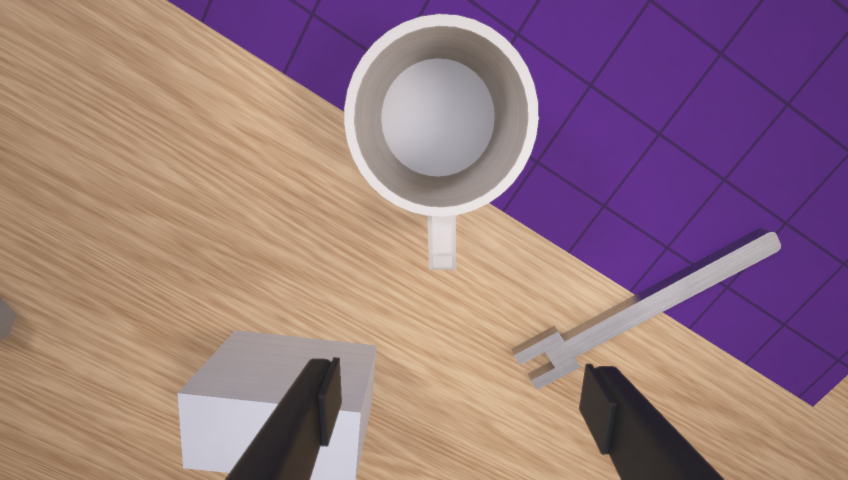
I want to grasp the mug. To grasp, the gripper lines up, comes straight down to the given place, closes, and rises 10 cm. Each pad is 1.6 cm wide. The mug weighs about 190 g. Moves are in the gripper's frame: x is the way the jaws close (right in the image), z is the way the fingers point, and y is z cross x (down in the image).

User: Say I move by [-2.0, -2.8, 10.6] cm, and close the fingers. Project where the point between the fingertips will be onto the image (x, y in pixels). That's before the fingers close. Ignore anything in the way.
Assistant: [410, 209]

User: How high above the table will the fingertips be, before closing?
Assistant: 3.4 cm

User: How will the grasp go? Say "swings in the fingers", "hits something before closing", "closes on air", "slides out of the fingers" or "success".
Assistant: success

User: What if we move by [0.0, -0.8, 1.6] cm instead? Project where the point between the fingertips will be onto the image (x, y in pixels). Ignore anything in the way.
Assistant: [458, 331]

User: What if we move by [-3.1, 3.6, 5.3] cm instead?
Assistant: [380, 375]

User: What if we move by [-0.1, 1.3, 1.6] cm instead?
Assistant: [453, 385]

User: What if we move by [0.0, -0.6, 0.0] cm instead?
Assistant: [461, 365]
